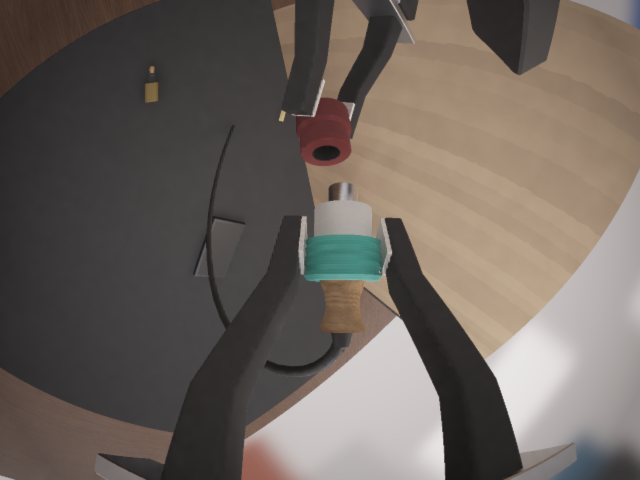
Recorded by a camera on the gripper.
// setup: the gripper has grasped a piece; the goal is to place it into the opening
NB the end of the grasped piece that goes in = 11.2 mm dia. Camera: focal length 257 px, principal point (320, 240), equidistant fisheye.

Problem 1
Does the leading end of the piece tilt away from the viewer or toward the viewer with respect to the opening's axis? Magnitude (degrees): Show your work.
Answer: If it were straight, the piece would be seen about 65° from end-on
It's seen about 67° from end-on
Its rear end leans 67 - 65 = 2° away from the viewer, so its leading end points toward the viewer
Answer: Toward, 2 degrees
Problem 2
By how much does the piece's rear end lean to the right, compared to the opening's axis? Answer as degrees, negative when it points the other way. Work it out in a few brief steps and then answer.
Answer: Leading end at (342, 187)
50 mm back along its center line: (342, 322)
If it were straight, that would be at (356, 322)
The difference has a component of 13.8 px to the left
At about 2.88 px/mm, that's 13.8 / 2.88 = 4.8 mm
Its rear end leans asin(4.8 / 50) = 6° that way, so its leading end points to the right
Answer: -6
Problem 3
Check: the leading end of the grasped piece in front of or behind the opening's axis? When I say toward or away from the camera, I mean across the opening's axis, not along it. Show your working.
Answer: Leading end at (342, 187), opening at (326, 153)
Gap along the axis ≈ 18.9 mm
Pushed straight in, it lands at (338, 147)
Its miss has a component of 4.8 px toward the viewer
Scale that way ≈ 1.3 px/mm
Offset = 4.8 / 1.3 = 3.7 mm
Answer: In front
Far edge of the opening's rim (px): (327, 160)
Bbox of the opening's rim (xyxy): [312, 145, 339, 160]
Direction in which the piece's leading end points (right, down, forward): [0.02, -0.98, 0.20]
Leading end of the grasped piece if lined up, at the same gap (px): (330, 193)
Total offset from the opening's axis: 6.4 mm
